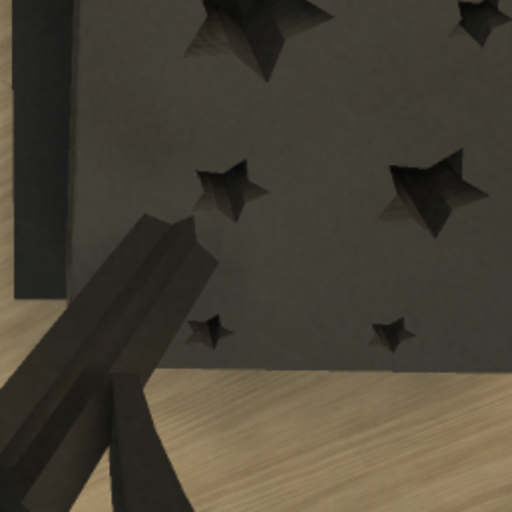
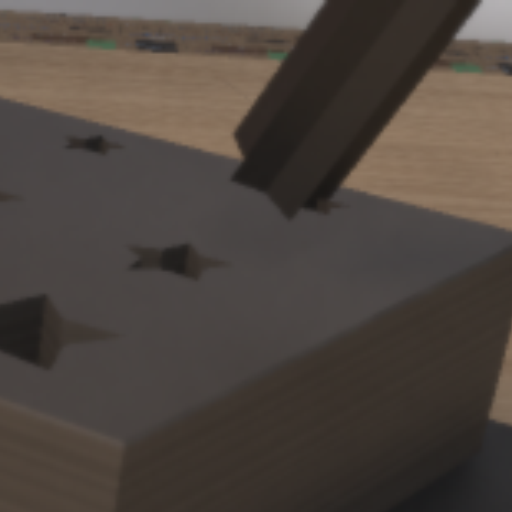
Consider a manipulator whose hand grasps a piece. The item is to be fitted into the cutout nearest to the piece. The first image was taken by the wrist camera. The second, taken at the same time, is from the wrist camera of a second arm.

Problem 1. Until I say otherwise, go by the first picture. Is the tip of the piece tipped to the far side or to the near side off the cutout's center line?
Far side
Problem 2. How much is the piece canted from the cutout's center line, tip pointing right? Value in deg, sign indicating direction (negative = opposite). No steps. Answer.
26
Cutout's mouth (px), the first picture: (227, 191)
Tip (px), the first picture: (175, 246)
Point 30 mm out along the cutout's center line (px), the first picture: (263, 310)
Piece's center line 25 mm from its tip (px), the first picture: (116, 331)
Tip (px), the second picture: (275, 176)
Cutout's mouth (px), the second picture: (174, 260)
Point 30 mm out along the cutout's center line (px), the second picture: (211, 29)
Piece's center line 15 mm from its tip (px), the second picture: (340, 86)
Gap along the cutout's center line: 13.7 mm
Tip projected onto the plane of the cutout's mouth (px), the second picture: (256, 279)
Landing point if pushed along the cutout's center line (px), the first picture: (166, 198)
